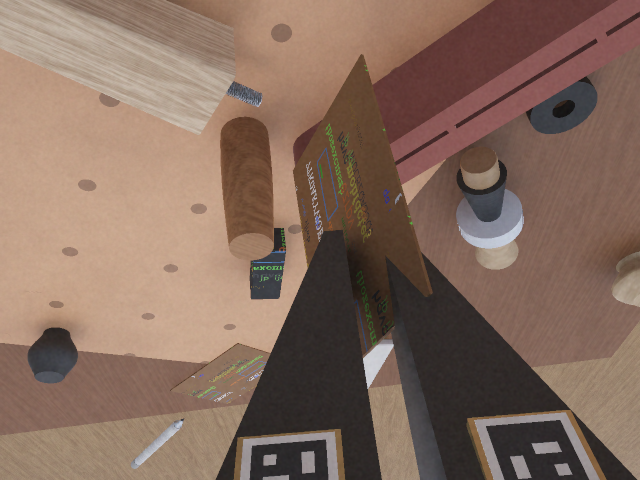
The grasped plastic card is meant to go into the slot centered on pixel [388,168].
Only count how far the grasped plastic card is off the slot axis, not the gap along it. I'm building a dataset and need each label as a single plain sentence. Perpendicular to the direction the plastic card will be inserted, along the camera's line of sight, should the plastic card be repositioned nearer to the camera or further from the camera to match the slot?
It should be repositioned further from the camera.
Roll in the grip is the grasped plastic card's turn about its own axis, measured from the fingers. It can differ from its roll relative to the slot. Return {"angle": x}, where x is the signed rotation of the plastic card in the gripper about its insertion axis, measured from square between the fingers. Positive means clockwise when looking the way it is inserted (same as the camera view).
{"angle": 28}
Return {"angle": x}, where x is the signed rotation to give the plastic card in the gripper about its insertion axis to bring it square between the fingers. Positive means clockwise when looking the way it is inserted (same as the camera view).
{"angle": -28}
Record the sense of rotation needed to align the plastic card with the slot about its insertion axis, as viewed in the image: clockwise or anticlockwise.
clockwise
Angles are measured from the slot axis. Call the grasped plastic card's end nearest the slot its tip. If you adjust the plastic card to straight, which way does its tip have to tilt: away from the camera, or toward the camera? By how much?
Away from the camera, 2 degrees
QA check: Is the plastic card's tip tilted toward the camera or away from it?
The tip is tilted 2° toward the camera.
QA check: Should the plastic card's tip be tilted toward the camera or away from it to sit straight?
The tip should be tilted 2° away from the camera.
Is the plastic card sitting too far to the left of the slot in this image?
Yes
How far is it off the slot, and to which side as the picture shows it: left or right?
19 mm to the left
